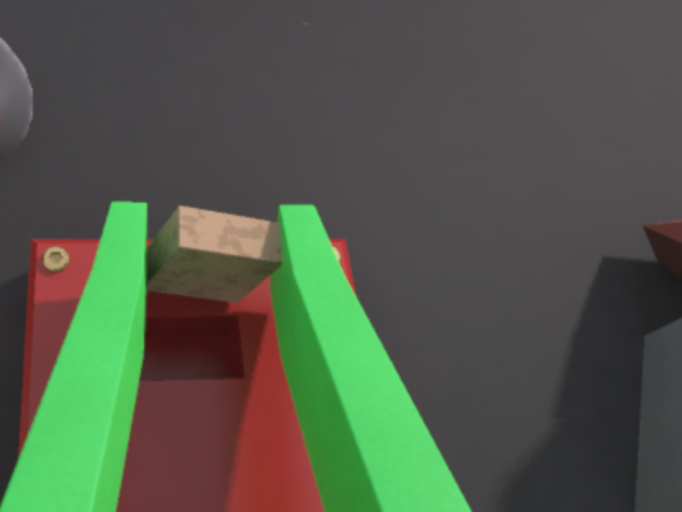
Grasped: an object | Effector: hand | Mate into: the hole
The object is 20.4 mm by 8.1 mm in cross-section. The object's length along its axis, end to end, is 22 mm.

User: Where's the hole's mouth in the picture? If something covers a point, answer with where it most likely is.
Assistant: (179, 347)
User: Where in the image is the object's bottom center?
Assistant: (190, 277)
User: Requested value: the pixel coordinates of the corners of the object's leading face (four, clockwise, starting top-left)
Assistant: (143, 252), (235, 266), (236, 303), (141, 289)
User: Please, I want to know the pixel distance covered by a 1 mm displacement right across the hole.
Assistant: 5.1
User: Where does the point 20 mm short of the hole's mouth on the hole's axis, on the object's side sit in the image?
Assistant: (192, 313)
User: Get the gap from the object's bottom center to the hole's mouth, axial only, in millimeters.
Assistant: 3.8 mm
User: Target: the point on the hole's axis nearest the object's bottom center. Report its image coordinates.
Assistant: (181, 341)
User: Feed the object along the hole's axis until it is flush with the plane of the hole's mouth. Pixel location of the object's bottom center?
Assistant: (187, 284)
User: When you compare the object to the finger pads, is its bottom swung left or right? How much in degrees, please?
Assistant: Left, 18.3°
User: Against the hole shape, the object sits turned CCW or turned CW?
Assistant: CW
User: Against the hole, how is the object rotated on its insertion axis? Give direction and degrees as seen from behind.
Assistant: Clockwise 3.7°
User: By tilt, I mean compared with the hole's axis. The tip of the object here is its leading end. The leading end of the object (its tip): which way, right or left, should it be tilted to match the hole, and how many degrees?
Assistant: Right, 12.7°
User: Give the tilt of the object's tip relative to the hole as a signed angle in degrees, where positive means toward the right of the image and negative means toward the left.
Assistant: -12.7°
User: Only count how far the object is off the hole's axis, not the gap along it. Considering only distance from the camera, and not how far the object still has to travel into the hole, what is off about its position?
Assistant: It is too far from the camera
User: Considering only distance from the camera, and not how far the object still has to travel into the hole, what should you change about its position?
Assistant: Move it closer to the camera
